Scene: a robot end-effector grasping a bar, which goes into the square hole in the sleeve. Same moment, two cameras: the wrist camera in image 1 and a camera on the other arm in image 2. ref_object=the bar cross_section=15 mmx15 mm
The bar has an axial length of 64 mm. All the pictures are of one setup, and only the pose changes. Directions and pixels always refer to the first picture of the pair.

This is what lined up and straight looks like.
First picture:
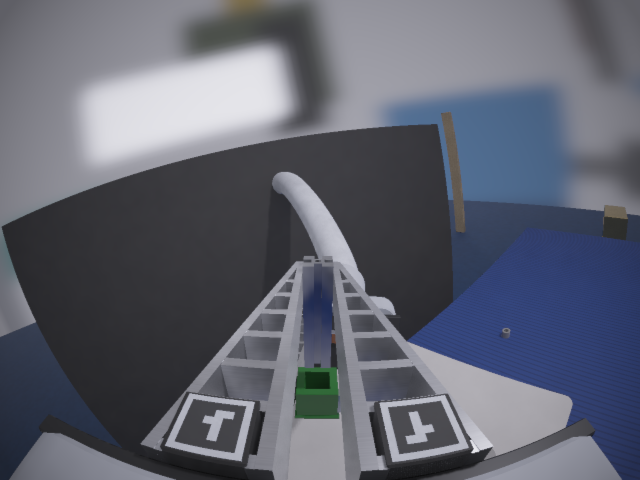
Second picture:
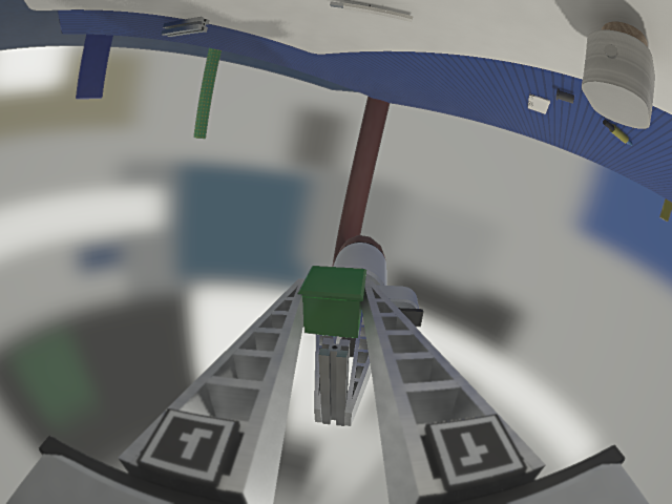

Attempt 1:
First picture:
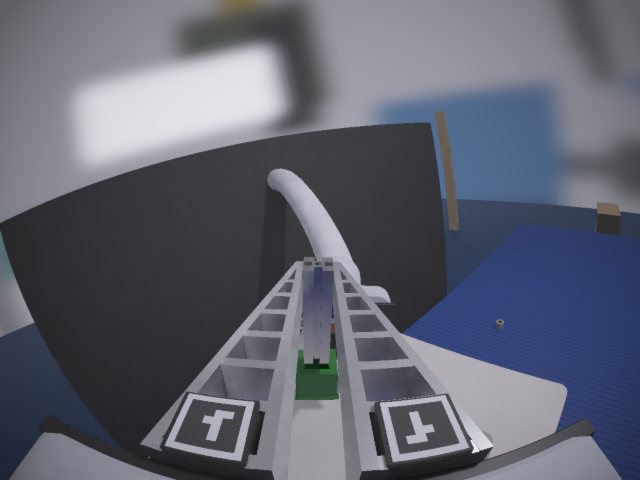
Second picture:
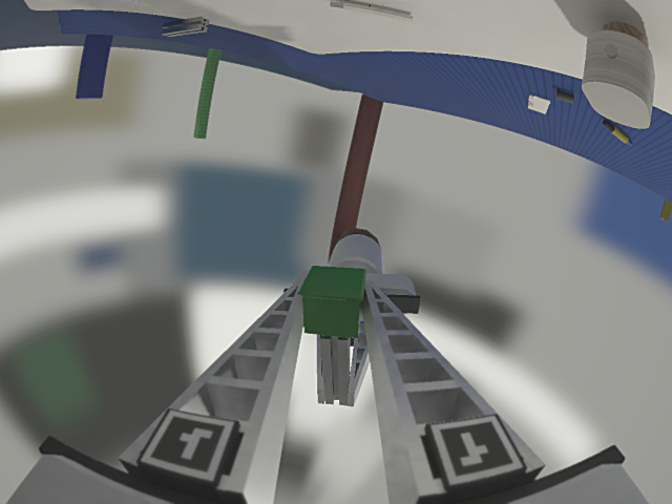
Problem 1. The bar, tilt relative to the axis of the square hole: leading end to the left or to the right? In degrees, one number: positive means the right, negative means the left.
-1

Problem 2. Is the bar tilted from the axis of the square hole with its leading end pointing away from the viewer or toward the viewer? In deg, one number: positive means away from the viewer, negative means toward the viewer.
6

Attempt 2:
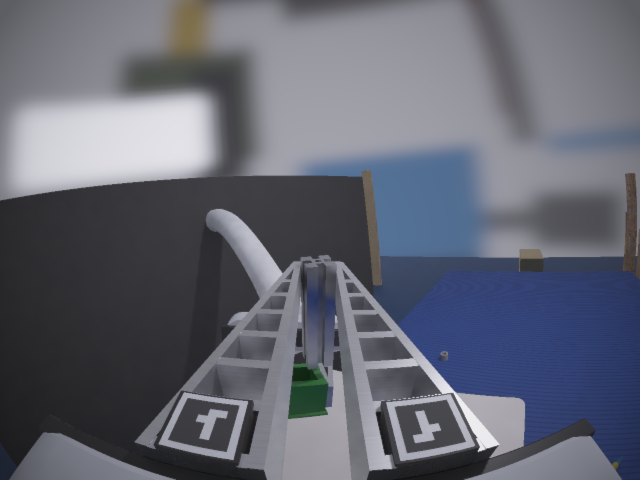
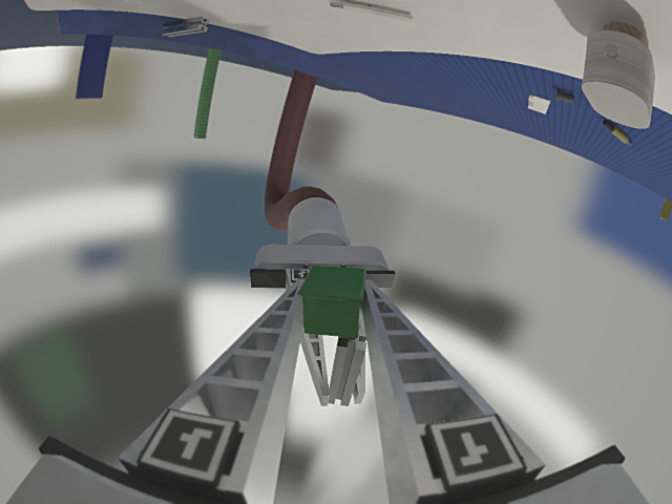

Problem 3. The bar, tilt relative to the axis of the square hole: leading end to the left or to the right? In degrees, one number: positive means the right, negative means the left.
4

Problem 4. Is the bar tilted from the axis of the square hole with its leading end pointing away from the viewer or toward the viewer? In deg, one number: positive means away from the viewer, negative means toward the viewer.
13

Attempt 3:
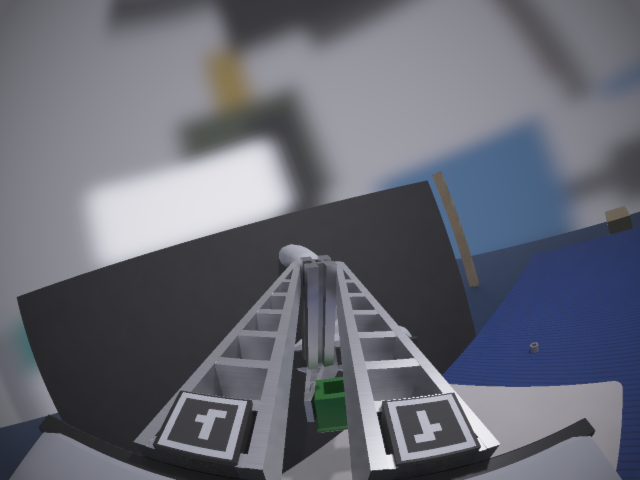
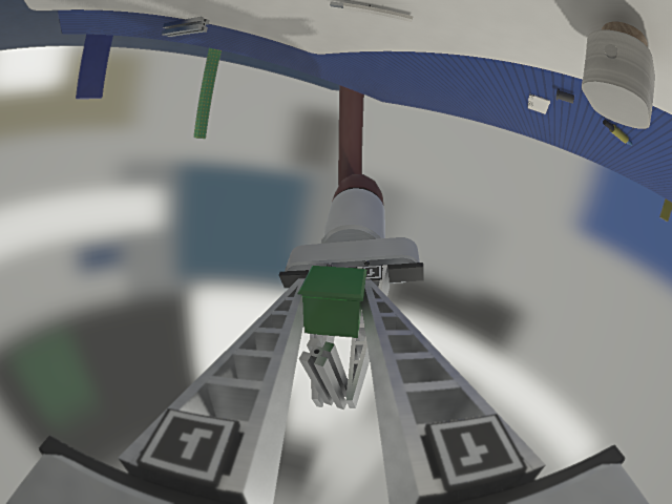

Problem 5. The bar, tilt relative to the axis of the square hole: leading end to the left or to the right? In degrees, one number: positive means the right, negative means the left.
-7

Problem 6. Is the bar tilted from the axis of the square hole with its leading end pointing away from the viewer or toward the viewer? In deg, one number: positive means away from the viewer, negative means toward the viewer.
18

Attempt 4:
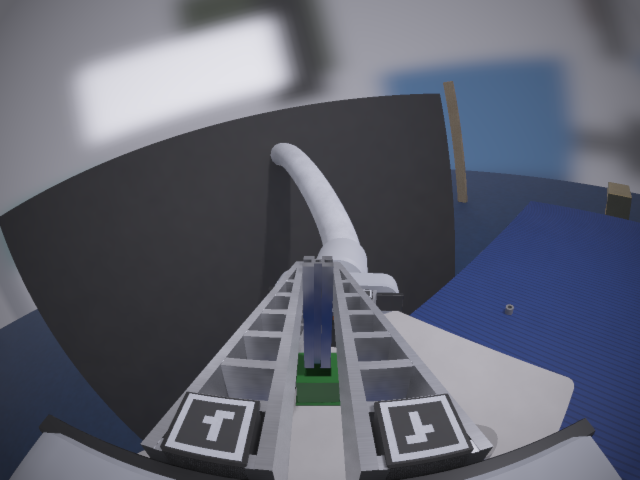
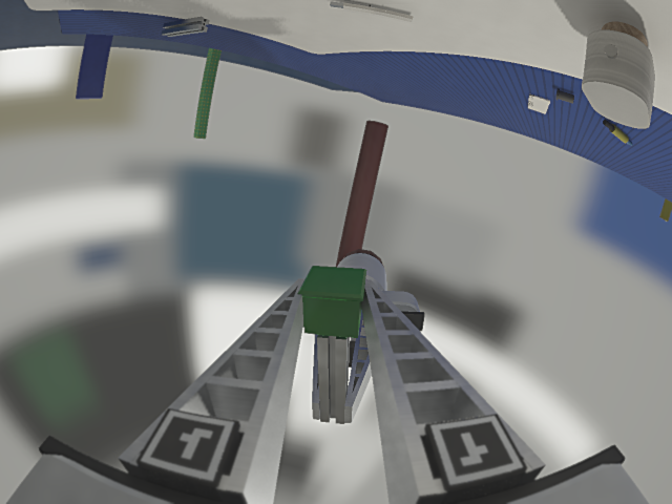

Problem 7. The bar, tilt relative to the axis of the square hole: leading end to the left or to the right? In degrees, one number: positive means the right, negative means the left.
-1

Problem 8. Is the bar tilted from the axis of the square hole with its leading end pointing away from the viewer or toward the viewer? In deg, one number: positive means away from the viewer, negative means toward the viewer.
-6

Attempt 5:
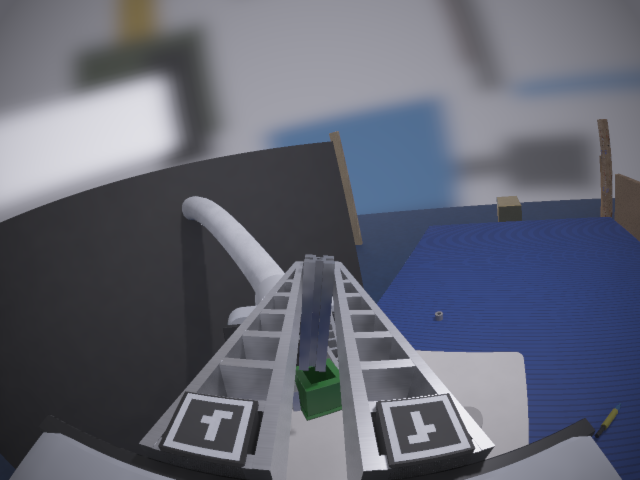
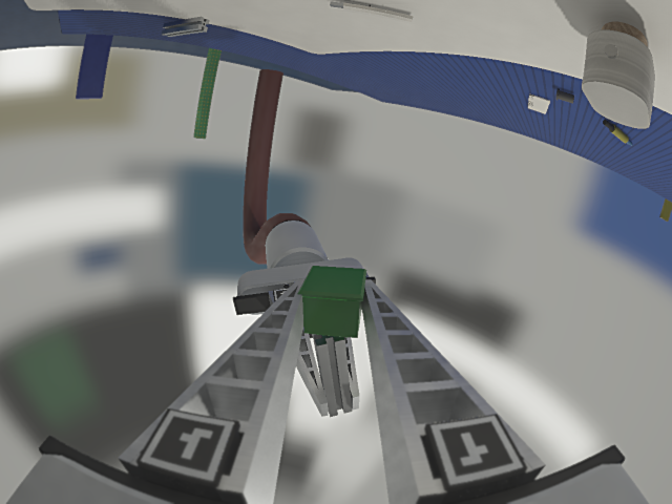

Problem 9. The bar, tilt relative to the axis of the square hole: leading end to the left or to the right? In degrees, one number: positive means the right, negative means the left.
-6

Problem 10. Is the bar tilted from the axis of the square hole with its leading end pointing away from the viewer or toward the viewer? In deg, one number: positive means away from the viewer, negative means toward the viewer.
1
